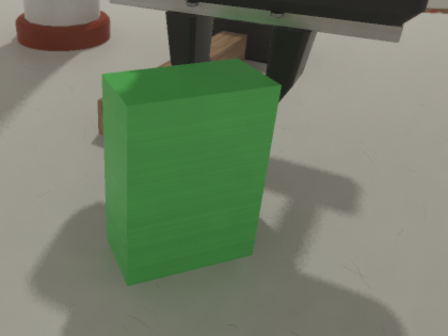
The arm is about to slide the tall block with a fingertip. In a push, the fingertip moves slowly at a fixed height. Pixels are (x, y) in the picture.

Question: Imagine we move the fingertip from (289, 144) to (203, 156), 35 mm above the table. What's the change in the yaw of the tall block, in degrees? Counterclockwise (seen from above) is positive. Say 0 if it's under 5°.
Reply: 39
